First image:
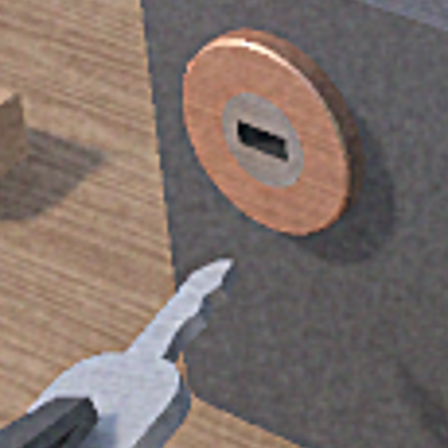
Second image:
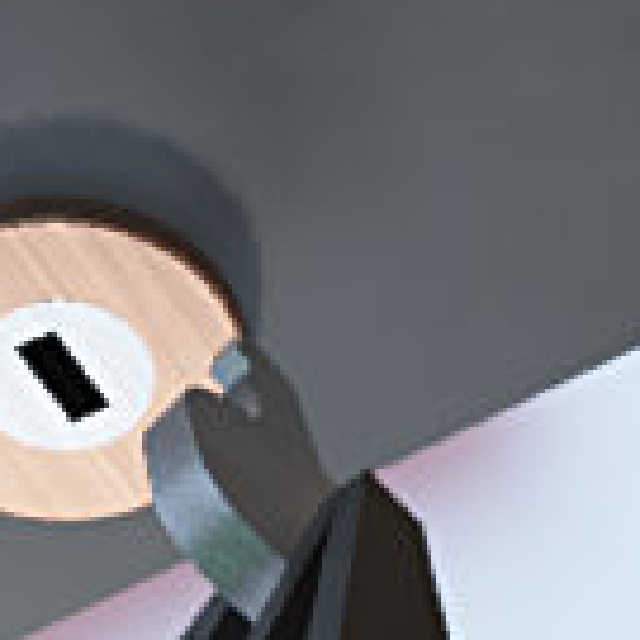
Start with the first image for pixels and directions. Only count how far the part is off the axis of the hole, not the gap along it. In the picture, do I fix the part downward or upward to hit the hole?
Fix it upward in the picture.
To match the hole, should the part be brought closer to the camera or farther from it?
Closer
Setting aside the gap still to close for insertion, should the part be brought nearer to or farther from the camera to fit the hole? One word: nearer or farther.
nearer
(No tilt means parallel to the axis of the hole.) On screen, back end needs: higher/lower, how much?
Higher, 10°
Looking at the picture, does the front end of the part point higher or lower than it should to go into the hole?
higher
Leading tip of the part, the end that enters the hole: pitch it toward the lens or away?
Away
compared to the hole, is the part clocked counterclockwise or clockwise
counterclockwise
